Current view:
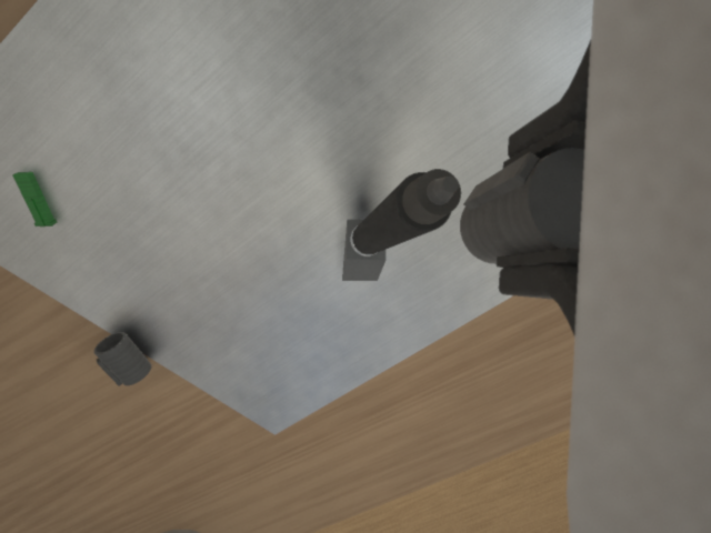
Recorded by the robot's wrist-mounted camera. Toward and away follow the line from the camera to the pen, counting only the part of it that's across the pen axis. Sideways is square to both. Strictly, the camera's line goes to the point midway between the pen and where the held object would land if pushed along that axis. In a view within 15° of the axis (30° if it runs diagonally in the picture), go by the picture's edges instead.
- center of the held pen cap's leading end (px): (494, 227)
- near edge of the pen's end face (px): (443, 187)
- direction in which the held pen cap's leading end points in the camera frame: [-0.12, 0.06, 0.99]
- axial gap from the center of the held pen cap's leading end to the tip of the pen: 0.4 mm
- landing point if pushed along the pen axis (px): (493, 227)
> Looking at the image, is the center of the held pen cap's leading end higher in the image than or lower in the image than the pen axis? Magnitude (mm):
lower, 15.9 mm
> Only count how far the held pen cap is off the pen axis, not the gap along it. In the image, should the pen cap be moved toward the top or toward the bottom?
Top
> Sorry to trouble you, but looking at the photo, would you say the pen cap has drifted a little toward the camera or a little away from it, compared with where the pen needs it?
away
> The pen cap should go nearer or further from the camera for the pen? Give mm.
Nearer, 6.5 mm.
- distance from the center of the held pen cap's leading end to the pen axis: 17.1 mm
